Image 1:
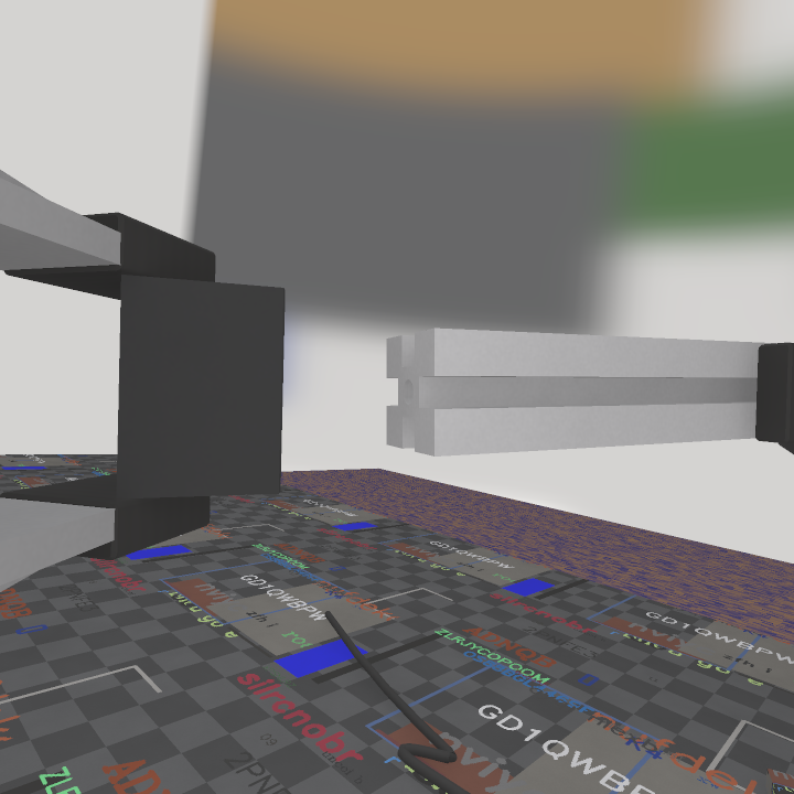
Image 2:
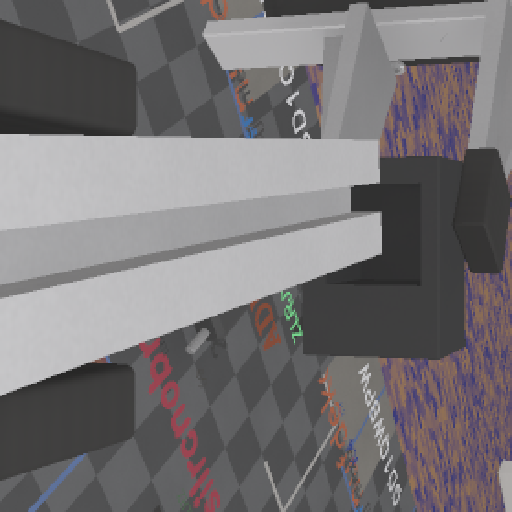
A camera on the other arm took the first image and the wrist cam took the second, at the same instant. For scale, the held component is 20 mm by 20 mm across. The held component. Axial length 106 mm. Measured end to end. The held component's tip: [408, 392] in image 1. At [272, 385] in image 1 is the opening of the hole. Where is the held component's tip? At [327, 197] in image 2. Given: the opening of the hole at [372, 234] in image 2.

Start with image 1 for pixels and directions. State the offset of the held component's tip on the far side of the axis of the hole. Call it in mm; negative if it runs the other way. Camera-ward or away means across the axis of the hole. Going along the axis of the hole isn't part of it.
-6.8

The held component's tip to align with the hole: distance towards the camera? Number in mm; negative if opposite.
-6.8

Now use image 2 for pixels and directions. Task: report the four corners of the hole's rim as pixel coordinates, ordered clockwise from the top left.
[325, 184], [420, 183], [421, 285], [325, 284]

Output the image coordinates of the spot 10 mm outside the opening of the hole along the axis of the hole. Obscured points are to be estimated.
[354, 235]

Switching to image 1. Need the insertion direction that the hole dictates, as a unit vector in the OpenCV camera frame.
[-0.95, -0.02, -0.31]

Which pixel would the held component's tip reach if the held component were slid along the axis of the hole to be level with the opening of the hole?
[276, 388]

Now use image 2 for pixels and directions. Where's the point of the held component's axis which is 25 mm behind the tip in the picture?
[268, 206]

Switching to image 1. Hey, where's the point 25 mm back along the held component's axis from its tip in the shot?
[528, 391]

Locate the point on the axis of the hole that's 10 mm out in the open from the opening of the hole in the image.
[330, 386]

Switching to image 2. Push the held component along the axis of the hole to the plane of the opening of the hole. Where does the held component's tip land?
[369, 201]
